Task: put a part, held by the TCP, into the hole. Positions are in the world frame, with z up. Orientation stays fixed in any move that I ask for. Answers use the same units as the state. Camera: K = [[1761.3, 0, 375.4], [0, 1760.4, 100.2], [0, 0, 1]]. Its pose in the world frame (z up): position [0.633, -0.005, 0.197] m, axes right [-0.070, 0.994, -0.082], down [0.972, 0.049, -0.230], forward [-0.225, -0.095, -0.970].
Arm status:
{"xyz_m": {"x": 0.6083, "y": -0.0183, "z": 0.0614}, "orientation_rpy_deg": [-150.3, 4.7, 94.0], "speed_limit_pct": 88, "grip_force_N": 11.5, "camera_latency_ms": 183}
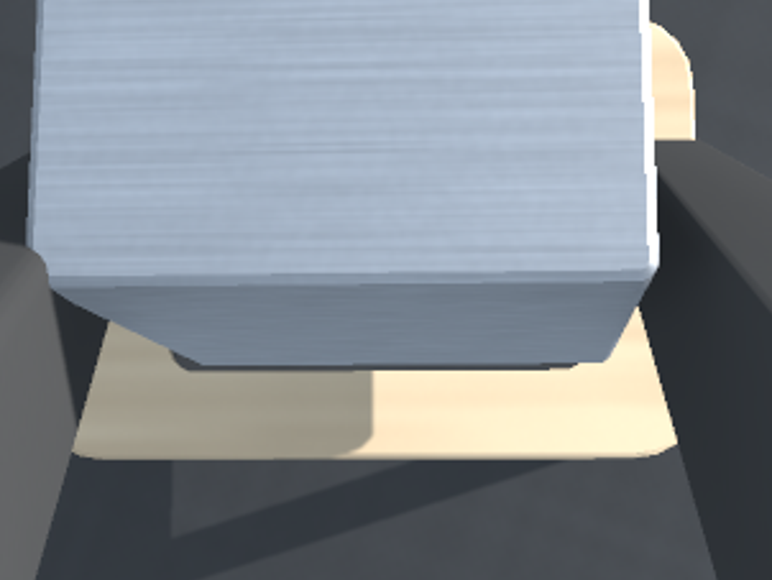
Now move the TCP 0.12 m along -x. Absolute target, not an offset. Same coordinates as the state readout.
{"x": 0.4883, "y": -0.0183, "z": 0.0614}

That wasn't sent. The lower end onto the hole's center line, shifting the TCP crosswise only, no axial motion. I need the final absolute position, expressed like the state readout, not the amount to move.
{"x": 0.6065, "y": -0.0215, "z": 0.0614}

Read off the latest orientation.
[-150.3, 4.7, 94.0]
